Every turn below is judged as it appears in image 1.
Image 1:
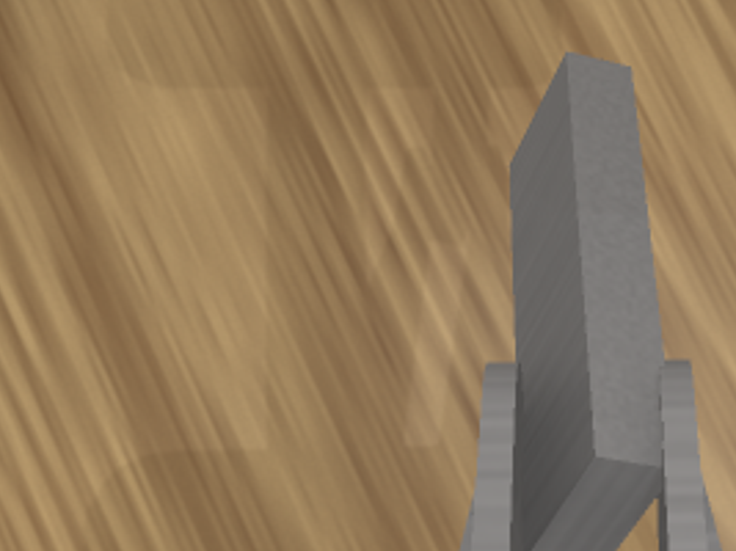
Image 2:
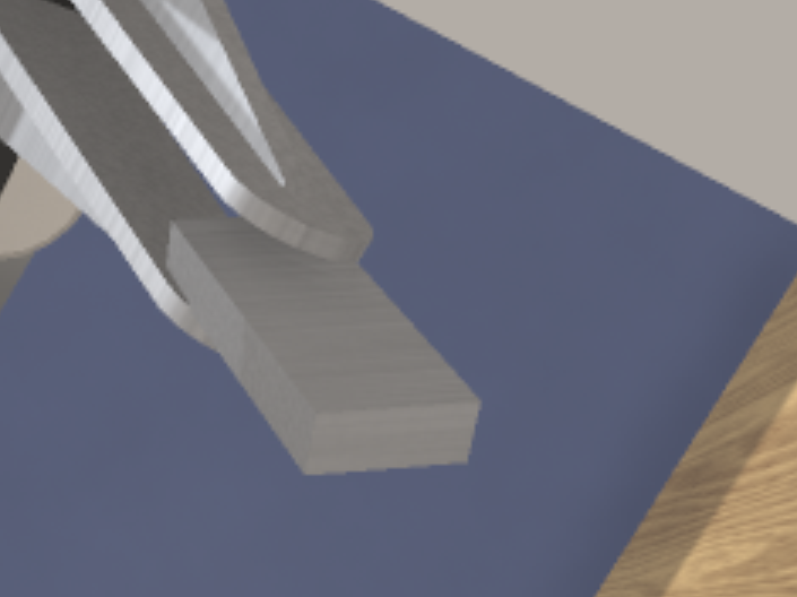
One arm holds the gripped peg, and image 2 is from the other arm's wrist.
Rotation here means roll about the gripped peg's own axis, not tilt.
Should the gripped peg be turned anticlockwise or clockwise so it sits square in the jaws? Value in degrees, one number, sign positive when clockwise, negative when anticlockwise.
-22
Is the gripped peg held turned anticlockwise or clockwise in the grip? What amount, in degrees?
clockwise, 22°
